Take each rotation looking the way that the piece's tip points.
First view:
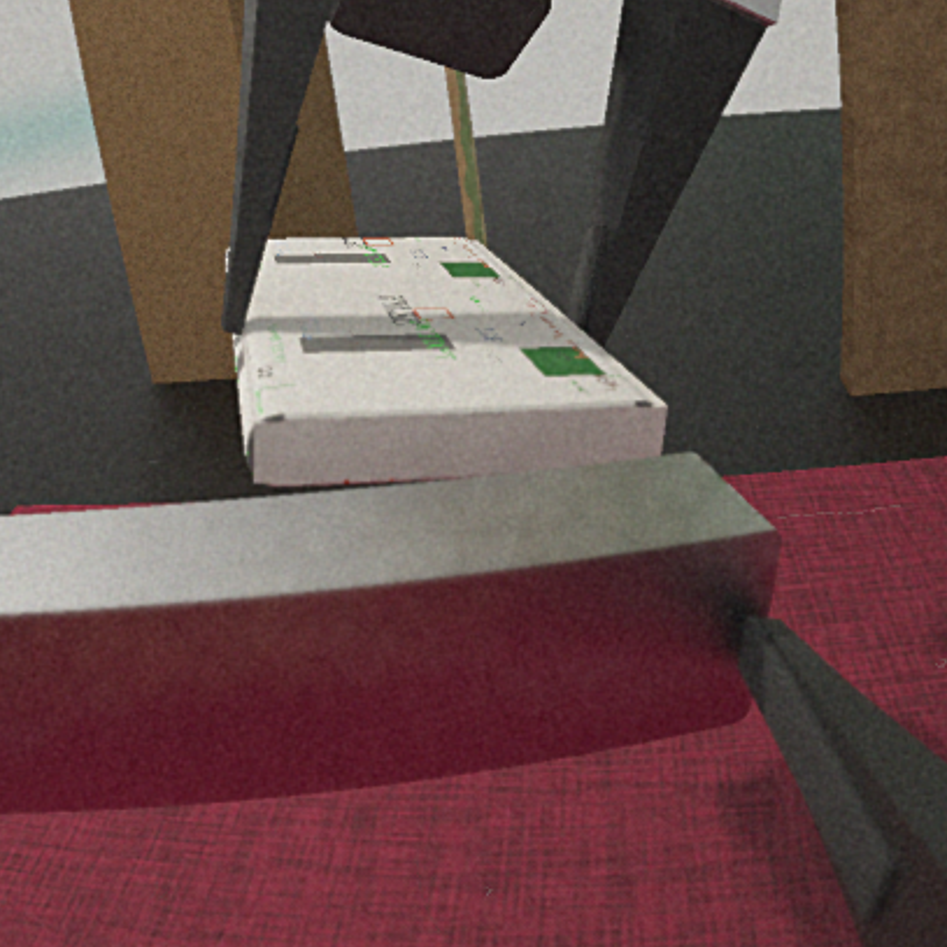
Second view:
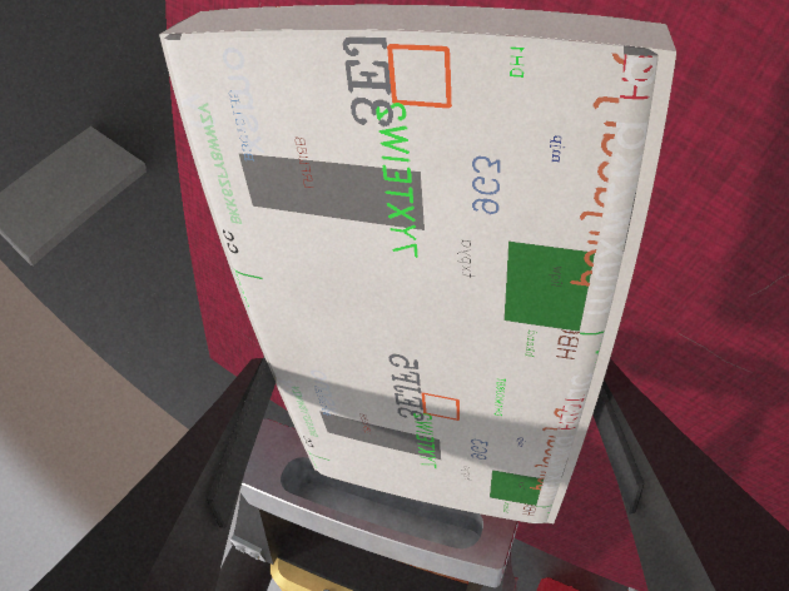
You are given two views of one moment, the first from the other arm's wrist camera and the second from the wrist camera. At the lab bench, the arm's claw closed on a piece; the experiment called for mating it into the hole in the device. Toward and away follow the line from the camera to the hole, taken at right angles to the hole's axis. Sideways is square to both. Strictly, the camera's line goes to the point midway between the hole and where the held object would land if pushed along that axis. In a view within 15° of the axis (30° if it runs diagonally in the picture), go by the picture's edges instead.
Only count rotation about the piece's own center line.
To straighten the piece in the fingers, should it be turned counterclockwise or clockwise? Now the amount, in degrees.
counterclockwise, 17 deg
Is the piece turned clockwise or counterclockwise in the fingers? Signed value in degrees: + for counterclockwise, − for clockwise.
-17
